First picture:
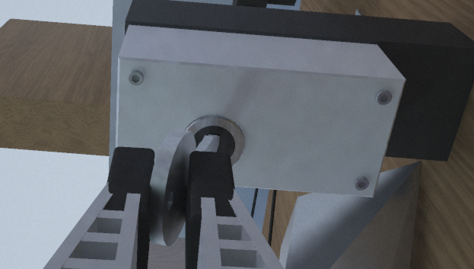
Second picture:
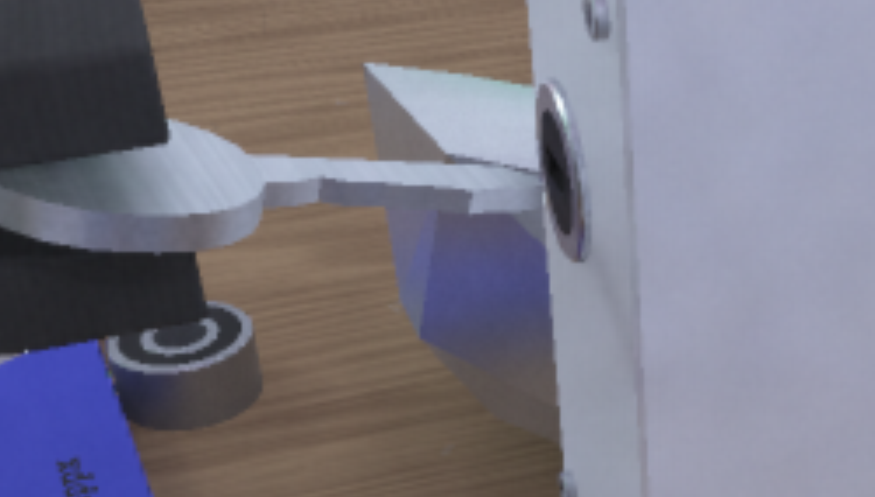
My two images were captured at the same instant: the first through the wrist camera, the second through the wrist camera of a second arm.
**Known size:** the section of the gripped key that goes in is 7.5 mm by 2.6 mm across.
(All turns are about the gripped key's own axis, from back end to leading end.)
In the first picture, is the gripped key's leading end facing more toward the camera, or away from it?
away
